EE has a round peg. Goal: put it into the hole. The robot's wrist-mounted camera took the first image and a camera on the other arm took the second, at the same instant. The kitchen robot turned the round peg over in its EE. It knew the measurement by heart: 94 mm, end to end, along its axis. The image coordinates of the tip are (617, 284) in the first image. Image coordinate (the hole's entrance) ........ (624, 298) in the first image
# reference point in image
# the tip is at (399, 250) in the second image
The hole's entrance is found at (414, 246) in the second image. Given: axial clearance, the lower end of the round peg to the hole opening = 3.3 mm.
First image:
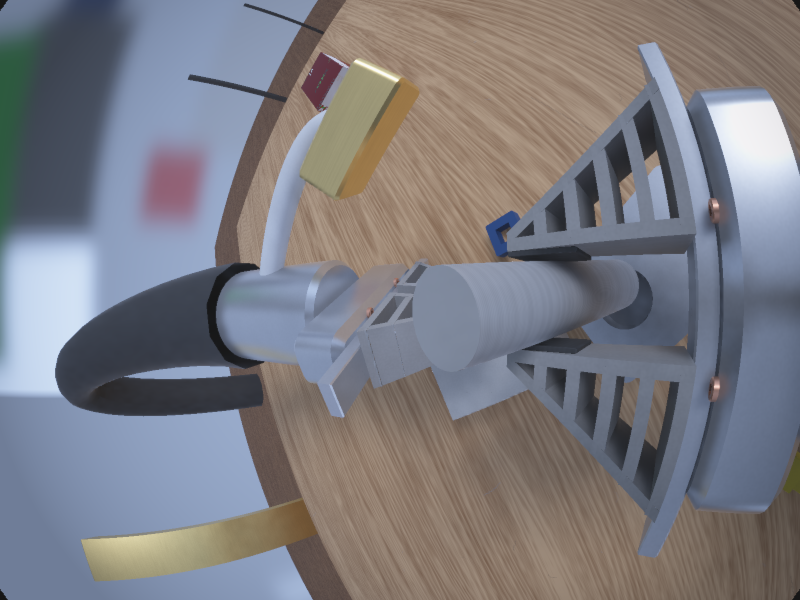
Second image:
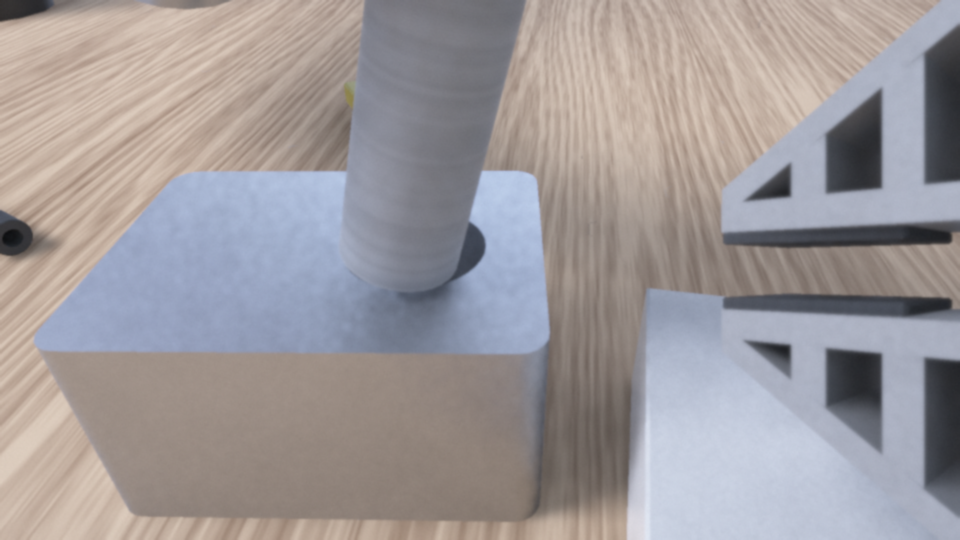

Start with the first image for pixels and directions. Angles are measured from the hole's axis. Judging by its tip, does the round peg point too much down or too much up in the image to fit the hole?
up
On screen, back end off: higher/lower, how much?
Lower, 6°
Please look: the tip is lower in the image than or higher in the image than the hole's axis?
Higher
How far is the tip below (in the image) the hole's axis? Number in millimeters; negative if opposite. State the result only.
-5.8
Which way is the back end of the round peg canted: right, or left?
It's canted left.
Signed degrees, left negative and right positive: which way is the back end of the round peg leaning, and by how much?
-13°
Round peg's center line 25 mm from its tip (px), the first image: (594, 289)
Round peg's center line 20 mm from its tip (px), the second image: (418, 149)
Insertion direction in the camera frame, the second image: [0.02, 0.81, 0.58]
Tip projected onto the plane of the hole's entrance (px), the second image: (401, 266)
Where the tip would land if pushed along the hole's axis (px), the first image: (617, 284)
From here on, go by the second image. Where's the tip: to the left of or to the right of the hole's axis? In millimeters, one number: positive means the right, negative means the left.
-2.7
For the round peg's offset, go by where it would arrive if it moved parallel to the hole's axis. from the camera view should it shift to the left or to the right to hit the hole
to the right
